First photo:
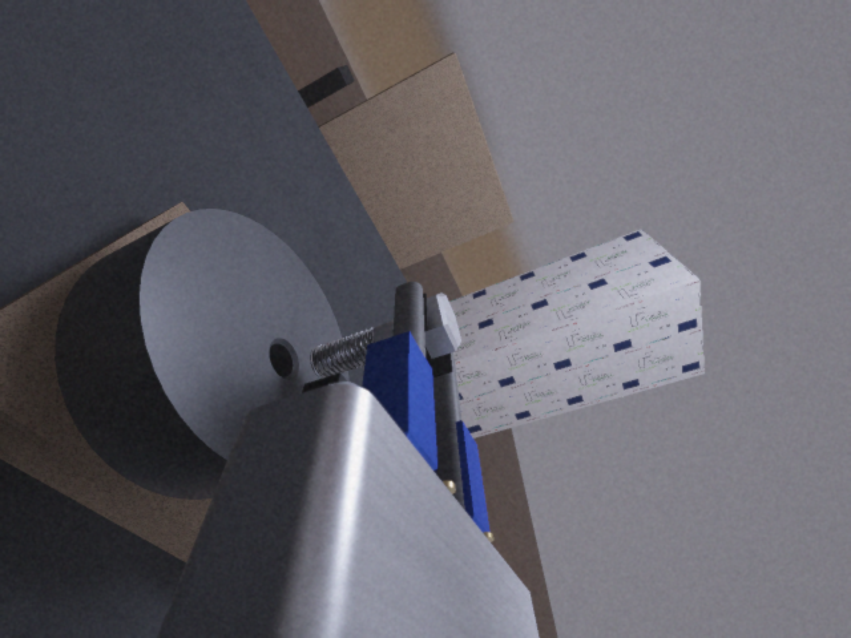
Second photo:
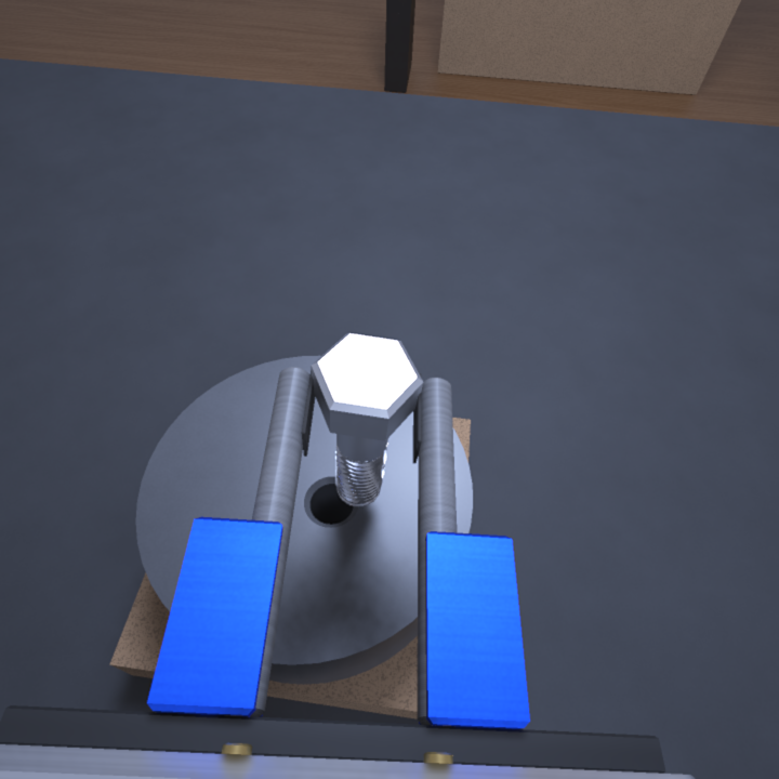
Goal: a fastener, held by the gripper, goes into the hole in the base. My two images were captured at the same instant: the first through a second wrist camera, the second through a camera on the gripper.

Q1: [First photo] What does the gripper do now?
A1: Swing the fastener's tail end 2° toward the top of the picture, pivoting on its tip. Shift the fastener 7.5 mm toward the top of the picture and 6.6 mm to the near side. Then push it straight in.
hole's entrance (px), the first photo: [284, 358]
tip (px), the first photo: [319, 362]
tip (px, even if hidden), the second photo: [358, 486]
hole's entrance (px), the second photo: [331, 501]
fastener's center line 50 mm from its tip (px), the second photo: [364, 406]
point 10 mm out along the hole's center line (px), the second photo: [330, 489]
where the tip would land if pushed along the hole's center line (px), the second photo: [359, 500]
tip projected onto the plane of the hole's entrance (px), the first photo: [298, 370]
